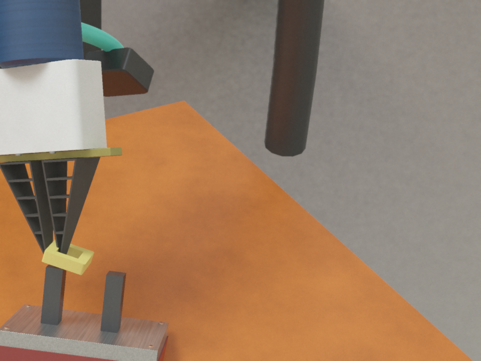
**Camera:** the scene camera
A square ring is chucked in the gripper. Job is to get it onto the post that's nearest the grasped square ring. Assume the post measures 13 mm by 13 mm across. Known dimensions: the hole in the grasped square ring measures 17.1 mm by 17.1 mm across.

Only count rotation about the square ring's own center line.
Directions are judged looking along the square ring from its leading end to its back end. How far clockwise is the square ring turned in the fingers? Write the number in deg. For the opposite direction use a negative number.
29
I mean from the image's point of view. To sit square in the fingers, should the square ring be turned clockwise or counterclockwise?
clockwise
